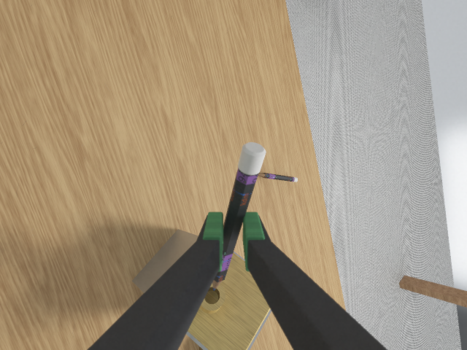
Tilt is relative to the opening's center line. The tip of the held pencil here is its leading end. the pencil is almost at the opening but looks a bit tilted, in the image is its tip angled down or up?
its tip is angled down.
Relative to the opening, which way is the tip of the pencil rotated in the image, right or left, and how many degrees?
Left, 6 degrees
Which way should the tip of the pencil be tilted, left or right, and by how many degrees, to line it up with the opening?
Right, 6 degrees
